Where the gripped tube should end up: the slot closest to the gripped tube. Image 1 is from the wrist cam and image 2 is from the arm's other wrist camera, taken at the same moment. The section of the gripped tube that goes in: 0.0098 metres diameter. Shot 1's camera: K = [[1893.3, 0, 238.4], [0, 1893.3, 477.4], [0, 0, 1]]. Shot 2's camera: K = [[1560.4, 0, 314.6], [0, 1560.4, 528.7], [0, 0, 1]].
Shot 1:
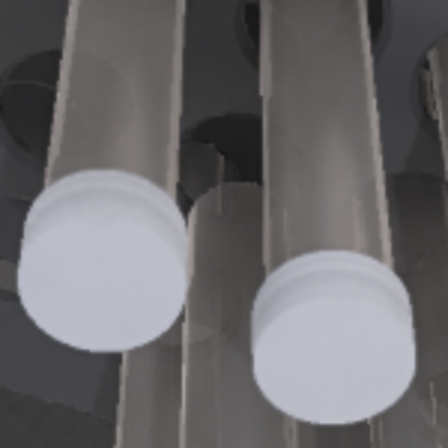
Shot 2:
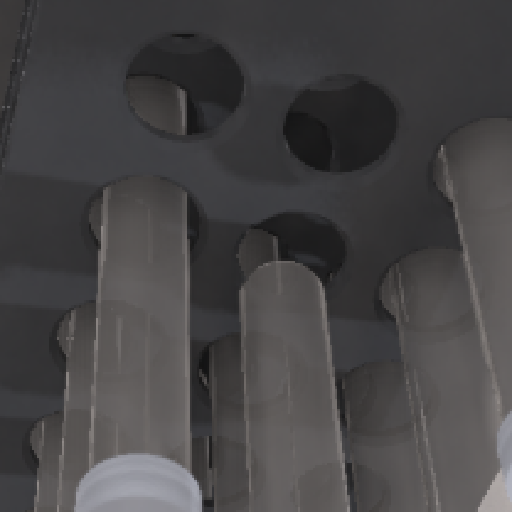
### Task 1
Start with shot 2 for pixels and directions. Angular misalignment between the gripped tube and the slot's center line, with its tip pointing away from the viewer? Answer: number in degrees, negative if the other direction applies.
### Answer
0
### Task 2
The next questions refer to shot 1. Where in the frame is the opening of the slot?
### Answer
(239, 174)
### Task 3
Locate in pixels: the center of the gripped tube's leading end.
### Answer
(239, 220)
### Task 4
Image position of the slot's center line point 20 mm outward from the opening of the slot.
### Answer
(239, 297)
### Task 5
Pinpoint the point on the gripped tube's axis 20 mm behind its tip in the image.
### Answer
(239, 349)
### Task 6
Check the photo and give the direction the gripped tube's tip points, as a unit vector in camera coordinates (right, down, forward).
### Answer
[0.00, -0.67, 0.74]
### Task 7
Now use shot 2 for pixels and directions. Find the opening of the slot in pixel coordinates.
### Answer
(292, 263)
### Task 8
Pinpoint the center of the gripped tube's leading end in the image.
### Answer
(281, 292)
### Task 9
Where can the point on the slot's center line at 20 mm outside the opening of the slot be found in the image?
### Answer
(302, 372)
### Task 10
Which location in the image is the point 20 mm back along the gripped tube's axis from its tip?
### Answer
(291, 406)
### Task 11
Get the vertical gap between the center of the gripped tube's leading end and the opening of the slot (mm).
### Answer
6
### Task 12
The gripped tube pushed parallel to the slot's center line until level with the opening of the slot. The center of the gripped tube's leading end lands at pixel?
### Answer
(279, 264)
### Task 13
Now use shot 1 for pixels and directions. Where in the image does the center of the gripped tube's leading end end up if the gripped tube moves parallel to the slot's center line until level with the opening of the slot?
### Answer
(239, 188)
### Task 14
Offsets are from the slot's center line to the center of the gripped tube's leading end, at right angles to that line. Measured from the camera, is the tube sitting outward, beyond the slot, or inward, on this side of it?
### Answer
Outward
